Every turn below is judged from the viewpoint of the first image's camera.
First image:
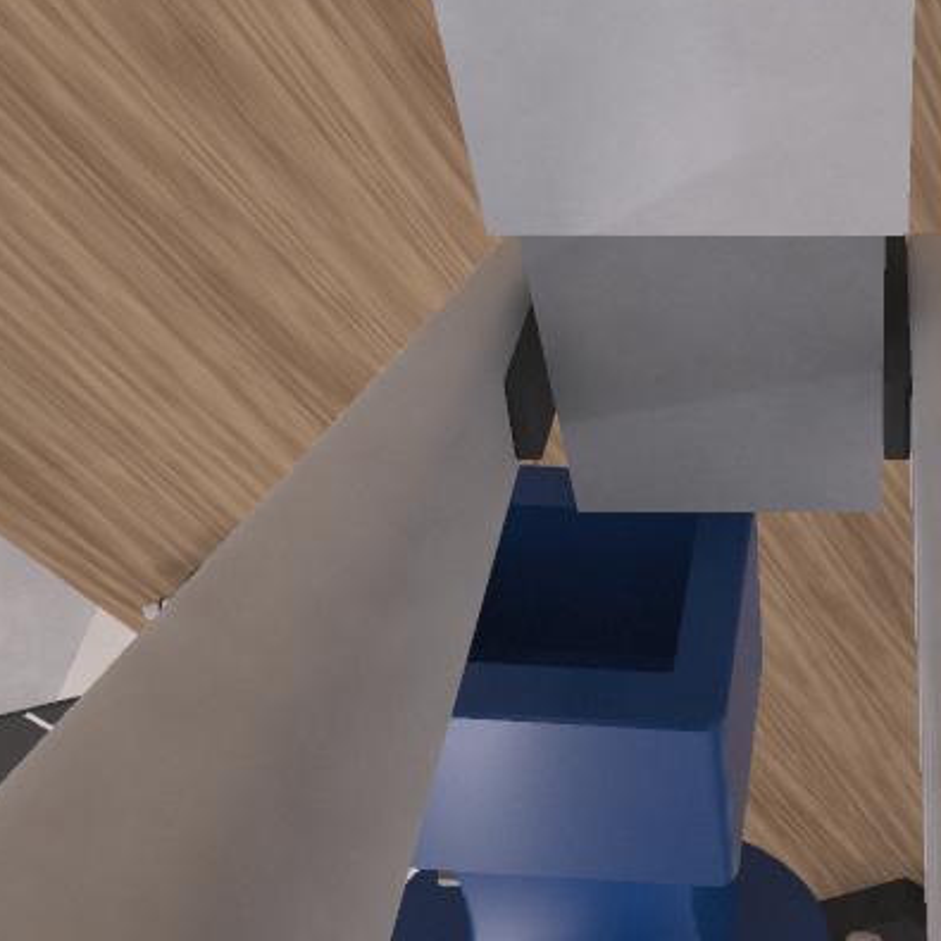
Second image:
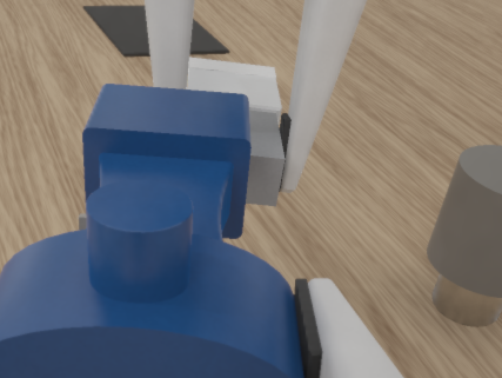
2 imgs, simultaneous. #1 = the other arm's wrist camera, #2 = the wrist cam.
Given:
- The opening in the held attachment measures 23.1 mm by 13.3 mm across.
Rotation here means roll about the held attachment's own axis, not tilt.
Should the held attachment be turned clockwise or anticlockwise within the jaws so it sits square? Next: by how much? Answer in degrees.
Clockwise, 3.7 degrees

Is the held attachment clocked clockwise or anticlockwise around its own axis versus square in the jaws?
Anticlockwise
